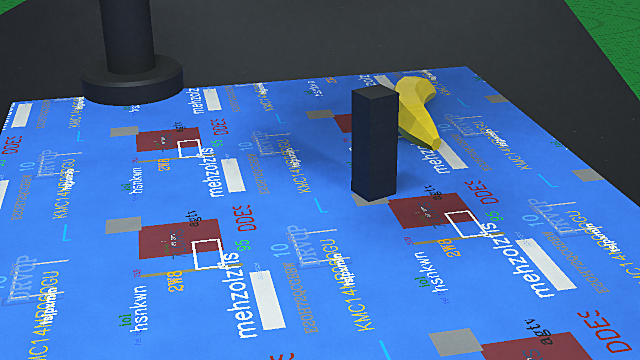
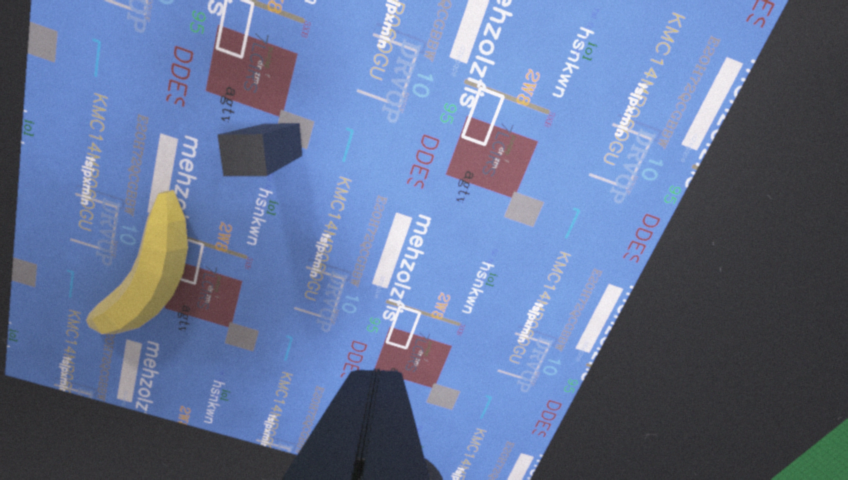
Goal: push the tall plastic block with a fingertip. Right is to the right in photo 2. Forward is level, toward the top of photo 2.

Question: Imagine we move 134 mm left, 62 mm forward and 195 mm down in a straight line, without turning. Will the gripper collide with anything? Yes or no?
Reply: Yes
